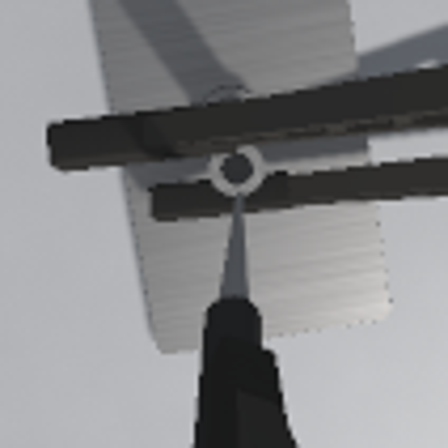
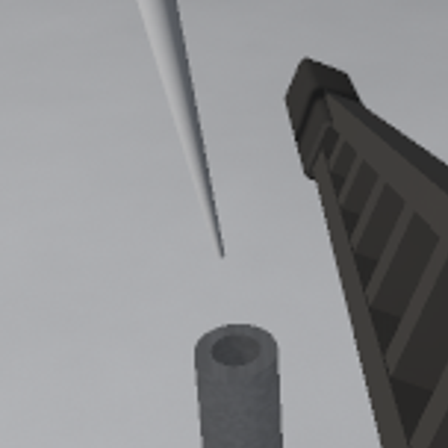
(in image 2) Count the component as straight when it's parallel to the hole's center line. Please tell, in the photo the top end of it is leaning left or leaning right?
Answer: left
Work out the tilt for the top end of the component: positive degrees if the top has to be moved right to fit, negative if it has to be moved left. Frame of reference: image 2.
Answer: +9°
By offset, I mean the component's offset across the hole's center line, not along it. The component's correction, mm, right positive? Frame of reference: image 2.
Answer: 1.1 mm
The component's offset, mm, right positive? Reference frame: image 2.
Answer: -1.1 mm
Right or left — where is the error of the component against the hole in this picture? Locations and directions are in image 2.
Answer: Left
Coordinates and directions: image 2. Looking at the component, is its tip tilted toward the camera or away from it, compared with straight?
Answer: toward
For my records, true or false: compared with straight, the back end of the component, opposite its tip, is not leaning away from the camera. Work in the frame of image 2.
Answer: False
